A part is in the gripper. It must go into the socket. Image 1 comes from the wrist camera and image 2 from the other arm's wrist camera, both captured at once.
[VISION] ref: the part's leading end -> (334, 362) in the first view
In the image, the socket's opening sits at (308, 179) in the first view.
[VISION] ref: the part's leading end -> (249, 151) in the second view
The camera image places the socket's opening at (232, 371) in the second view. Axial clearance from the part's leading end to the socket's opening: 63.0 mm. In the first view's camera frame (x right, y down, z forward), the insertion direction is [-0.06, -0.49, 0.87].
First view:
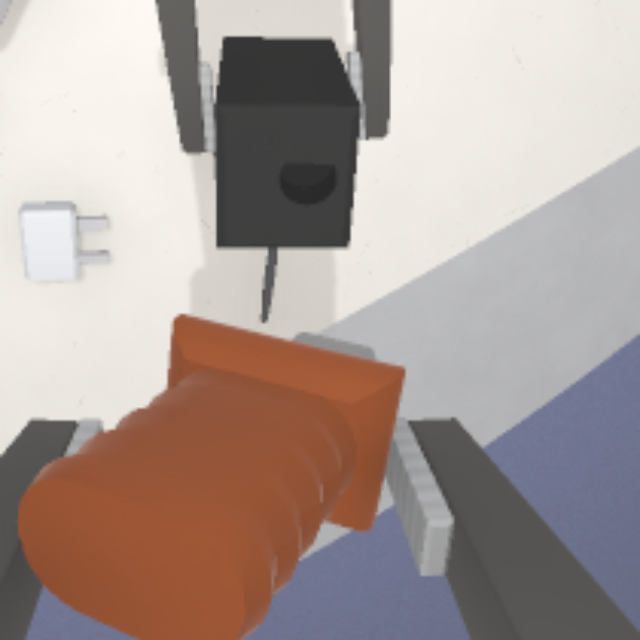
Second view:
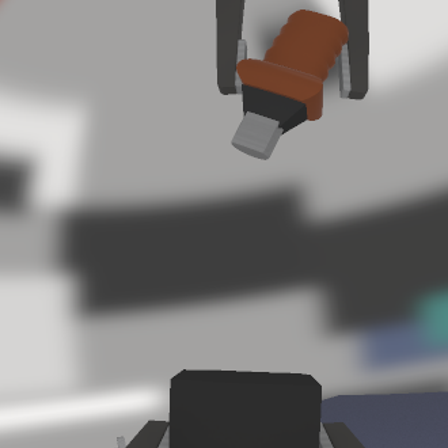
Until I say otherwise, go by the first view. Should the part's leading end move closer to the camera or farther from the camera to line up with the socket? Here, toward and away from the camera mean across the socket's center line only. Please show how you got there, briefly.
The first view: tip at (334, 362), socket at (308, 179)
The second view: tip at (249, 151), socket at (232, 371)
Let g be the gap along the axis, d the offset away from the first view's camera, and s the offset to the right in the first view
s ≈ -0.8 mm
In the first view it looks 25.5 mm out along the axis: 0.45 g + 0.9 d + 0.01 s = 25.5
In the second view it looks 63.0 mm out along the axis: 1.0 g + 0.01 d = 63.0
Solving: g = 63.0 mm, d = -3.2 mm
Final answer: Farther
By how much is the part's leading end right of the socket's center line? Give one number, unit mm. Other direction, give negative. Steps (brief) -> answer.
Tip at (334, 362), socket at (308, 179)
Gap along the axis ≈ 63.0 mm
Pushed straight in, it lands at (302, 167)
Its miss has a component of 4.0 px left
Scale that way ≈ 4.66 px/mm
Offset = 4.0 / 4.66 = 0.9 mm
Final answer: -0.9
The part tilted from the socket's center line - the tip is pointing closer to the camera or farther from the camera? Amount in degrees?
Farther, 26°
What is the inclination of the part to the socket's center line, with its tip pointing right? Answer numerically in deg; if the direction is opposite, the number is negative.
19
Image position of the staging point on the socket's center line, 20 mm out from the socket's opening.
(316, 225)
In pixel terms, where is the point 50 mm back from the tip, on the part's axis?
(152, 542)
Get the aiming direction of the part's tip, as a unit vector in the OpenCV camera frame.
[0.33, -0.11, 0.94]
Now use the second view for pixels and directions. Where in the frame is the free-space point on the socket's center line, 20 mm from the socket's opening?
(235, 292)
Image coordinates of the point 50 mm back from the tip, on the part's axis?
(315, 32)
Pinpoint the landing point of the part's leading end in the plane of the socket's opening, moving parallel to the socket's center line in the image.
(236, 371)
